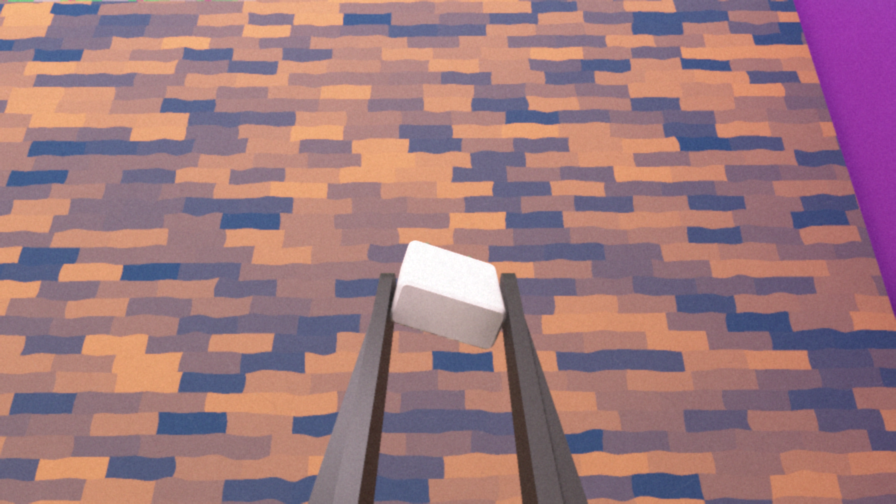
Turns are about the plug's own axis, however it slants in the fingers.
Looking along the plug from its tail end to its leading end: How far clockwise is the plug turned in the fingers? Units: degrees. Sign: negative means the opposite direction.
19
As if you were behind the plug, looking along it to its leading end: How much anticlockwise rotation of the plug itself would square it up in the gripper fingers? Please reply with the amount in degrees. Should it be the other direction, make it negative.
19
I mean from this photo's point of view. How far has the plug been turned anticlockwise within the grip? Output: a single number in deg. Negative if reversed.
-19
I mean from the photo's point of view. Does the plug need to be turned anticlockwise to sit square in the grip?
Yes
